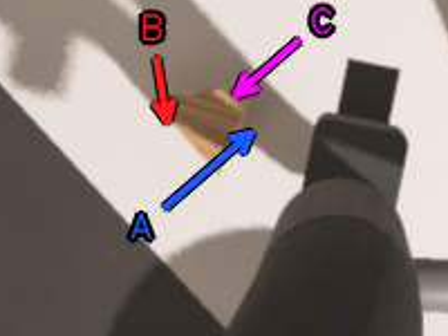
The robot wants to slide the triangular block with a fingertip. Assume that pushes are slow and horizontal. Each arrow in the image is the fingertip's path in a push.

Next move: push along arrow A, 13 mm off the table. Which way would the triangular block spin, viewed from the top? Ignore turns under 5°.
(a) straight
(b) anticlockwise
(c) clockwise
b
